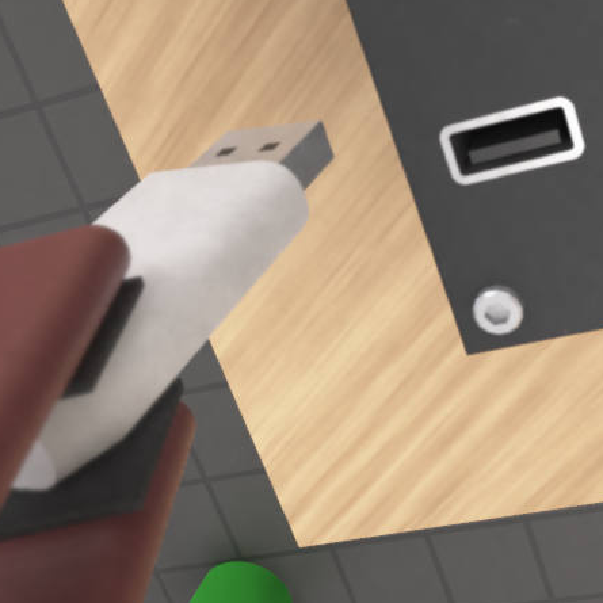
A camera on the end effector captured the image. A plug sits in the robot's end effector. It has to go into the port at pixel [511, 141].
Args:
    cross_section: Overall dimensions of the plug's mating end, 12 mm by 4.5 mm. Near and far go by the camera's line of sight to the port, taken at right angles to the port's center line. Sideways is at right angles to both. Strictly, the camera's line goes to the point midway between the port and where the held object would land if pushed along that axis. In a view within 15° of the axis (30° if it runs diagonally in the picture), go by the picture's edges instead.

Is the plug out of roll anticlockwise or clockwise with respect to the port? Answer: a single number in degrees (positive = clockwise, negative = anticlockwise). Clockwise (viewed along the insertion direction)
+3

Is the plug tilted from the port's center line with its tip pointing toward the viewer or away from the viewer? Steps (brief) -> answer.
If it were straight, the plug would be seen about 26° from end-on
It's seen about 39° from end-on
Its tail end leans 39 - 26 = 13° away from the viewer, so its tip points toward the viewer
Answer: toward

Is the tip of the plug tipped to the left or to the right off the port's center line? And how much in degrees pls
right, 6°

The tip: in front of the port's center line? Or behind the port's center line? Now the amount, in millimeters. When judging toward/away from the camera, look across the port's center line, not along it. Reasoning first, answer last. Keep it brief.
Tip at (280, 144), port at (511, 141)
Gap along the axis ≈ 3.2 mm
Pushed straight in, it lands at (288, 133)
Its miss has a component of 101.0 px away from the viewer
Scale that way ≈ 8.81 px/mm
Offset = 101.0 / 8.81 = 11.5 mm
Answer: behind, 11.5 mm
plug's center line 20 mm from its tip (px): (182, 242)
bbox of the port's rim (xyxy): [447, 104, 576, 177]
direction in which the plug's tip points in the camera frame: [0.37, -0.52, 0.77]
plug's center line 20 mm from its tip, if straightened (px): (219, 219)
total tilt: 14°
